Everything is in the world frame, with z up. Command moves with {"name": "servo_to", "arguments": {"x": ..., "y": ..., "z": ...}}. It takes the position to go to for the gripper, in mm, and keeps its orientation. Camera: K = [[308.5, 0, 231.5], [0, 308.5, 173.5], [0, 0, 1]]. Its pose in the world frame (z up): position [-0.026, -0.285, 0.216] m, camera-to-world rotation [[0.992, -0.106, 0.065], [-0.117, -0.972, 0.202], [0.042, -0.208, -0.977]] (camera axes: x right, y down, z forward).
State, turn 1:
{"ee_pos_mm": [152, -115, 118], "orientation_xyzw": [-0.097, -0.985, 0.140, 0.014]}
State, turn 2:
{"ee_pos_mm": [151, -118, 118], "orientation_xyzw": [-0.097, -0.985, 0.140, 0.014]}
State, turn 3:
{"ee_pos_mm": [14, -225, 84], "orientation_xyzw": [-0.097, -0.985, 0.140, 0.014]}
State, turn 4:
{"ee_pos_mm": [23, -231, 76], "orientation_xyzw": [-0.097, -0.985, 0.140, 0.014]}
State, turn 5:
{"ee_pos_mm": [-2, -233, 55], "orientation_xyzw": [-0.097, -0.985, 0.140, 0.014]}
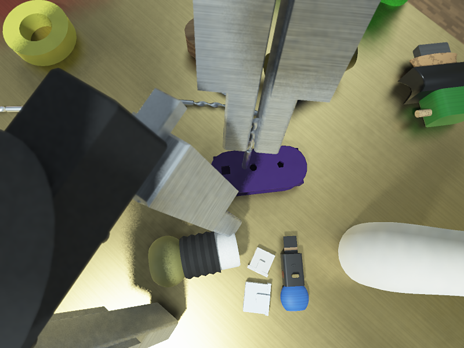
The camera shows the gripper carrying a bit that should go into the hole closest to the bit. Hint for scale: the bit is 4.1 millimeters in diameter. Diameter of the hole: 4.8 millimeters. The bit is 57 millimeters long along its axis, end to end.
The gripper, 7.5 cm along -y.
{"name": "servo_to", "arguments": {"x": -2, "y": -308, "z": 55}}

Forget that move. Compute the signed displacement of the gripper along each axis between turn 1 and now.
[-154, -118, -63]

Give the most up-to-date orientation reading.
[-0.097, -0.985, 0.140, 0.014]
